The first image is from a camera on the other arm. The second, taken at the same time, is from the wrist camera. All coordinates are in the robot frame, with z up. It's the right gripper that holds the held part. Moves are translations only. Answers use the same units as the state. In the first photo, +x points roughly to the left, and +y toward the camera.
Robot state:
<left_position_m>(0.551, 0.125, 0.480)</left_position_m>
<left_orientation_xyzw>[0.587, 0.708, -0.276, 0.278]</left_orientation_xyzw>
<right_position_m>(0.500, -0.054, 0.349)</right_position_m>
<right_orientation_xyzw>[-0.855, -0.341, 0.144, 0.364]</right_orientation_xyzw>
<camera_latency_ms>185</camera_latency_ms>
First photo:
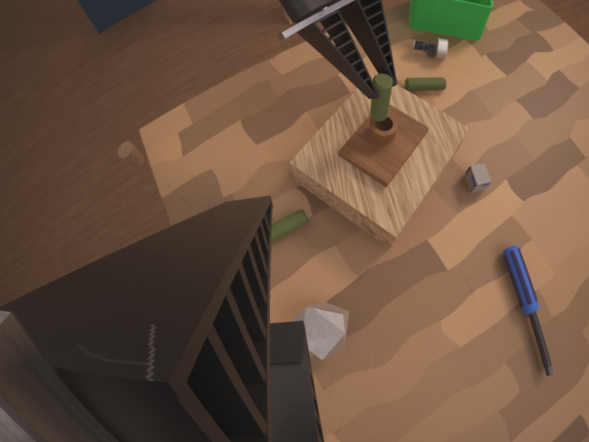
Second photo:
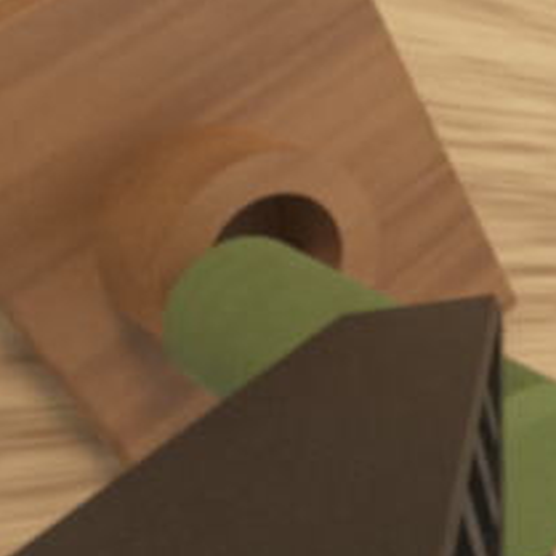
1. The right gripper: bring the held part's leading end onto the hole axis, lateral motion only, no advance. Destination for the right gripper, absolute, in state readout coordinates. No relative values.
(0.495, -0.048, 0.349)
